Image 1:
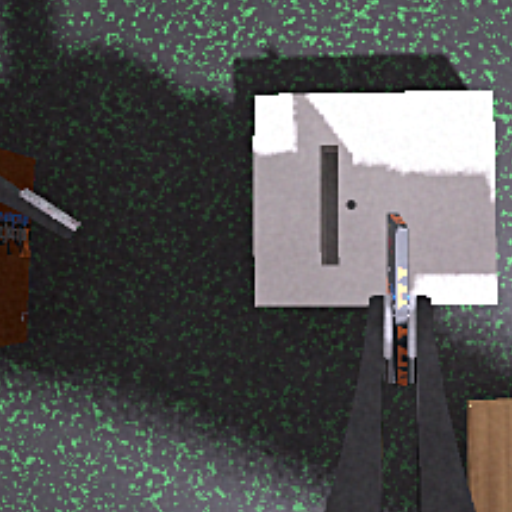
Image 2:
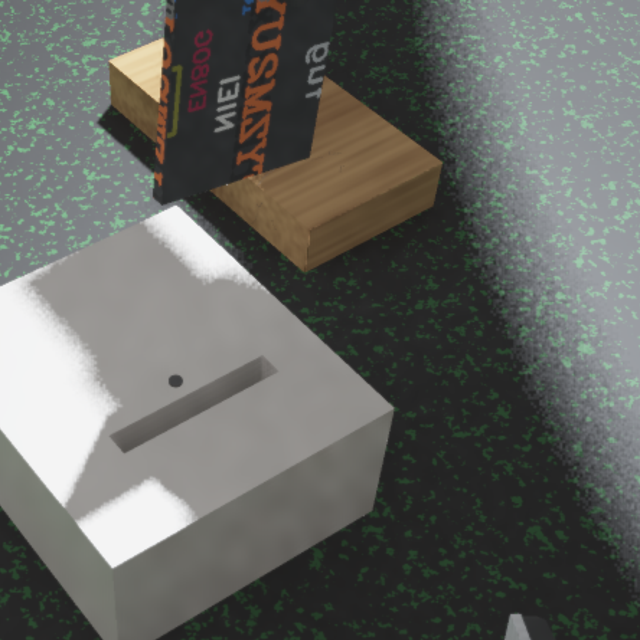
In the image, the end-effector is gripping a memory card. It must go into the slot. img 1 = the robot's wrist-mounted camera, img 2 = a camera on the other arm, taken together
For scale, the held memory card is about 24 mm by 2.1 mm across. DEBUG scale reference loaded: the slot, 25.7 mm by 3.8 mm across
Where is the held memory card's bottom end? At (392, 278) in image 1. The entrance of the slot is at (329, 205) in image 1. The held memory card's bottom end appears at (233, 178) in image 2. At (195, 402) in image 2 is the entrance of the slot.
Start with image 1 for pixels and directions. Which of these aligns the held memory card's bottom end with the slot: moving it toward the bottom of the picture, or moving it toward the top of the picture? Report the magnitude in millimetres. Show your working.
Leading end at (392, 278), slot at (329, 205)
Gap along the axis ≈ 21.9 mm
Pushed straight in, it lands at (393, 276)
Its miss has a component of 71.5 px toward the bottom of the picture
Scale that way ≈ 4.75 px/mm
Offset = 71.5 / 4.75 = 15.1 mm
Answer: Up, 15.1 mm
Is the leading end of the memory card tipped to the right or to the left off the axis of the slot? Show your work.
Leading end at (392, 278)
30 mm back along its center line: (400, 306)
If it were straight, that would be at (390, 281)
The difference has a component of 10.3 px to the right
At about 6.66 px/mm, that's 10.3 / 6.66 = 1.5 mm
Its back end leans asin(1.5 / 30) = 3° that way, so its leading end points to the left
Answer: Left
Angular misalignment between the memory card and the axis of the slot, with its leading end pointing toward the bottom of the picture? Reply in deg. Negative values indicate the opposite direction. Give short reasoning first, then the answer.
Leading end at (392, 278)
30 mm back along its center line: (400, 306)
If it were straight, that would be at (390, 281)
The difference has a component of 25.1 px toward the bottom of the picture
At about 6.65 px/mm, that's 25.1 / 6.65 = 3.8 mm
Its back end leans asin(3.8 / 30) = 7° that way, so its leading end points toward the top of the picture
Answer: -7
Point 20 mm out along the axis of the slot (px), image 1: (320, 197)
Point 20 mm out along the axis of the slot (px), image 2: (197, 294)
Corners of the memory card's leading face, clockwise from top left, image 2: (152, 198), (299, 151), (309, 158), (161, 206)
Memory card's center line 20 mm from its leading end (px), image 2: (251, 29)
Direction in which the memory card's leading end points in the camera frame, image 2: [-0.06, 0.68, 0.73]
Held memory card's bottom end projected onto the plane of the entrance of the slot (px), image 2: (227, 301)
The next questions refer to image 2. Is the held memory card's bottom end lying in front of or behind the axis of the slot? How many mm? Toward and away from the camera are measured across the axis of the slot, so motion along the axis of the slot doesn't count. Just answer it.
Behind, 19.9 mm
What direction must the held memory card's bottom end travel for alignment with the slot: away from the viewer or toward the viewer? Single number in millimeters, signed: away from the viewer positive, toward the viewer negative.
-19.9
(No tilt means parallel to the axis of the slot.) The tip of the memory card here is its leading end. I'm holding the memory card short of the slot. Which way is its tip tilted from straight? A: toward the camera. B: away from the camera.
A
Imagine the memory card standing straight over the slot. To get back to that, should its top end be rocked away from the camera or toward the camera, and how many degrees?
Toward the camera, 7 degrees.
